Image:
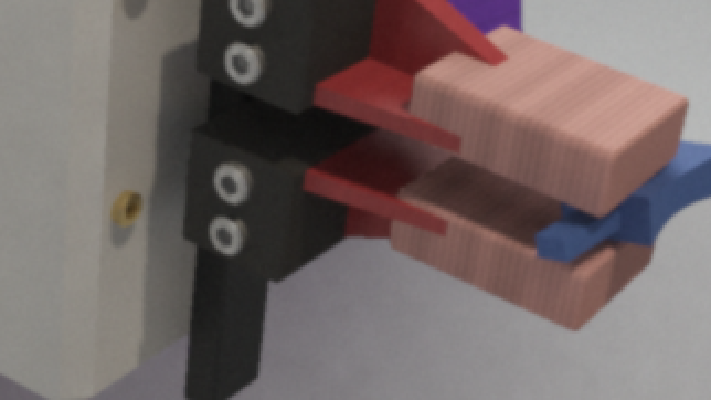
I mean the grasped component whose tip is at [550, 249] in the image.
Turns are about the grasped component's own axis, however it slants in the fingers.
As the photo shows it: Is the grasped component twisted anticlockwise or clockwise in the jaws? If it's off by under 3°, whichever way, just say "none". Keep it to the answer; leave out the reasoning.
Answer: anticlockwise

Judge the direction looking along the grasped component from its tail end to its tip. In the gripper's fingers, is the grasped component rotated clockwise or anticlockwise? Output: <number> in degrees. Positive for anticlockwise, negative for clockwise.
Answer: -17

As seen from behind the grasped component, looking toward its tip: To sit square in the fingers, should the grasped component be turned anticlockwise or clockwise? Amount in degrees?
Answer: anticlockwise, 17°
